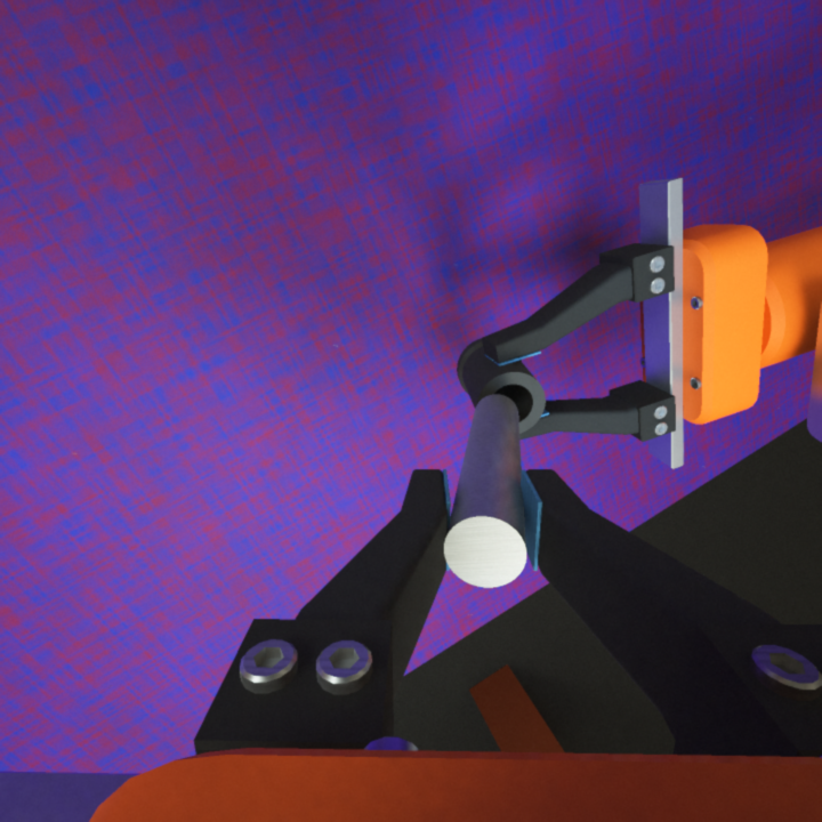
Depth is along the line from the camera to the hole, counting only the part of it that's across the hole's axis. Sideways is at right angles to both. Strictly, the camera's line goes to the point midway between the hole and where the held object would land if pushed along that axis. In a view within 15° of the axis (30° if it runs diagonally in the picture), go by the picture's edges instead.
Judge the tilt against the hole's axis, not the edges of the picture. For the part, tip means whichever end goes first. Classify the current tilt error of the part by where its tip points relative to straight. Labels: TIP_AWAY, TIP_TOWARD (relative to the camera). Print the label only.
TIP_AWAY
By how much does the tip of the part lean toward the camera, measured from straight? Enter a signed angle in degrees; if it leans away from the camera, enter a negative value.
-13°
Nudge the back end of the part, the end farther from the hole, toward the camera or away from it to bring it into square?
Away from it
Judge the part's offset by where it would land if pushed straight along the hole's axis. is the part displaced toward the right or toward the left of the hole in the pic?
toward the left
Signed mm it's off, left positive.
6.7 mm
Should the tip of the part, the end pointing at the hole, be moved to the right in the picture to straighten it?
No
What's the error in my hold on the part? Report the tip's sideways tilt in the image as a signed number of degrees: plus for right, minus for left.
9°
